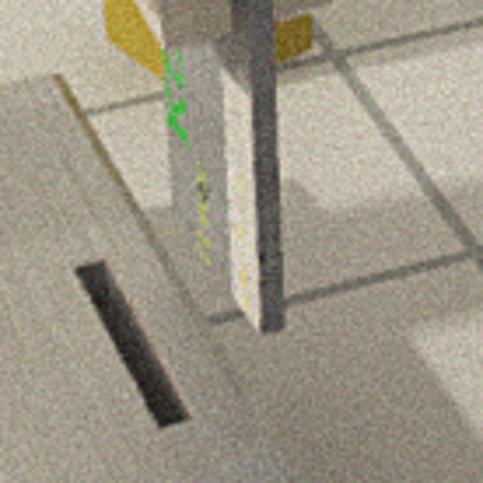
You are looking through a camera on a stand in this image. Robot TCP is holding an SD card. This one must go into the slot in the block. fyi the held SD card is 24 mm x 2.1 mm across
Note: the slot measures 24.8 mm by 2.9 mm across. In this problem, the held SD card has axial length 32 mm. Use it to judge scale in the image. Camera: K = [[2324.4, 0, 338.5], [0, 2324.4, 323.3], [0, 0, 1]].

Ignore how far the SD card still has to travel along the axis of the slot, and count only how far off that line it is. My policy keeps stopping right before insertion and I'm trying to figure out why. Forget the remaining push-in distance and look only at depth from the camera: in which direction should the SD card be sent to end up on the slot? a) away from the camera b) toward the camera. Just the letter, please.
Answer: b
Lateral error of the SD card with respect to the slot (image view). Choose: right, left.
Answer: Right
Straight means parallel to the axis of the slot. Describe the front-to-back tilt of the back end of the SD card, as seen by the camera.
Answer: Leaning away from the camera
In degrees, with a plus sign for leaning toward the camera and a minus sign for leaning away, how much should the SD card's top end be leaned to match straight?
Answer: +8.1°
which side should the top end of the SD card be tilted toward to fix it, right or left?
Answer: left
